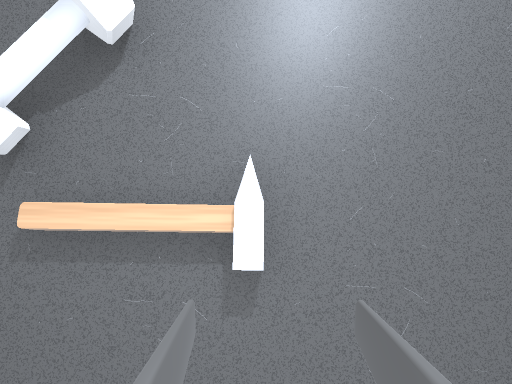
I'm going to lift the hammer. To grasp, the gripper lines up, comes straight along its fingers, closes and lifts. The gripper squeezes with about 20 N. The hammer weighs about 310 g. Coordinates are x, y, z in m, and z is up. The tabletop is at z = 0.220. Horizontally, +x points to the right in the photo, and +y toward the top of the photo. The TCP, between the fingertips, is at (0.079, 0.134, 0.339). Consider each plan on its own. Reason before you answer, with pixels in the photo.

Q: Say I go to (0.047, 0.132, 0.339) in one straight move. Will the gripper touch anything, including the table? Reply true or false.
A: Path of the gripper's tip: (275, 317) to (197, 322)
Height above the table: 0.119 m to 0.119 m
Nothing is in the way.
Answer: false

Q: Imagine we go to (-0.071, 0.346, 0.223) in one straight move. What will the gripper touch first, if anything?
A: Path of the gripper's tip: (275, 317) to (99, 46)
Height above the table: 0.119 m to 0.003 m
After 0.250 m, a finger hits the dumbbell at (60, 46).
Answer: The dumbbell

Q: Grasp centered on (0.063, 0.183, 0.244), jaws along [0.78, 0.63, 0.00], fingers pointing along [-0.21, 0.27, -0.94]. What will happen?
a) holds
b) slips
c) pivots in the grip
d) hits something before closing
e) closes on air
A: Open fingertips: (207, 249) and (276, 194)
Their height above the table: 0.024 m
Way in: clear.
The fingers overlap it by 0.002 m from their tips.
They meet a corner or a slope.
That's too steep for friction to hold.
Answer: b

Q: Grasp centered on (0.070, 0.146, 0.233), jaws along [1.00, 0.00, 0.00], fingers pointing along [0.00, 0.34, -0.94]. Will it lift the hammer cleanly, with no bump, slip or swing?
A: Open fingertips: (209, 271) and (295, 272)
Their height above the table: 0.013 m
Way in: clear.
The fingers overlap it by 0.008 m from their tips.
Width at the pads: 0.022 m
Once gripped, the pads press on it head-on.
Weight: about 310 g
Center of mass: (236, 222)
The pads can hold that.
Answer: Yes

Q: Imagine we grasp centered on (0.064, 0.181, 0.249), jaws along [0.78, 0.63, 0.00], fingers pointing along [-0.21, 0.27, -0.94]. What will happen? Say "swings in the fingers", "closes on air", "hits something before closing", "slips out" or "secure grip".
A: Open fingertips: (208, 252) and (278, 196)
Their height above the table: 0.029 m
Way in: clear.
Between the pads: nothing. They close 0.004 m short of it.
Answer: closes on air

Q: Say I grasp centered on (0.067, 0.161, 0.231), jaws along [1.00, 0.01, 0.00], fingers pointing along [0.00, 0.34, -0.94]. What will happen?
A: Open fingertips: (207, 252) and (291, 251)
Their height above the table: 0.011 m
Way in: clear.
The fingers overlap it by 0.015 m from their tips.
Width at the pads: 0.022 m
Once gripped, the pads press on it head-on.
Weight: about 310 g
Center of mass: (236, 222)
The pads can hold that.
Answer: It's held firmly, and lifts cleanly.
